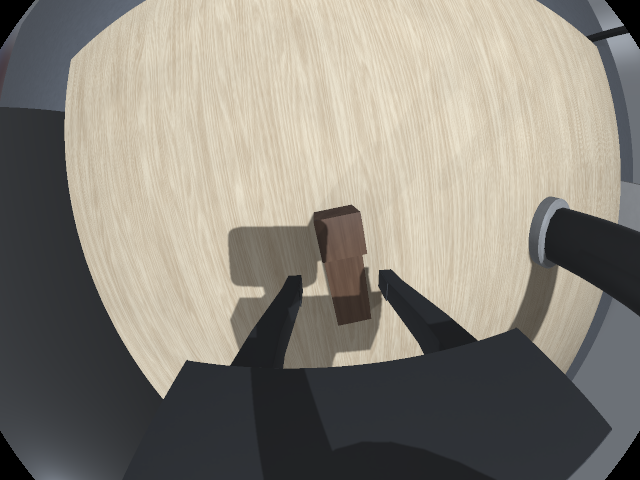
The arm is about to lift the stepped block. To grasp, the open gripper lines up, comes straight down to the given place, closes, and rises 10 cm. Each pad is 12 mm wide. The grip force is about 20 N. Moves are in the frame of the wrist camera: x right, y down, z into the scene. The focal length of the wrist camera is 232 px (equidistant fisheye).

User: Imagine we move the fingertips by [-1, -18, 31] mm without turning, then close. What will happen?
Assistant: It's held firmly, and lifts cleanly.

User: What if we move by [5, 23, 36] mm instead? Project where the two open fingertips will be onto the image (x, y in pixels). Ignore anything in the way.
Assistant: [312, 302] and [373, 298]

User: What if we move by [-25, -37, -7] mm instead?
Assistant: [263, 228] and [344, 223]

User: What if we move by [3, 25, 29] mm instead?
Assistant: [309, 307] and [372, 302]
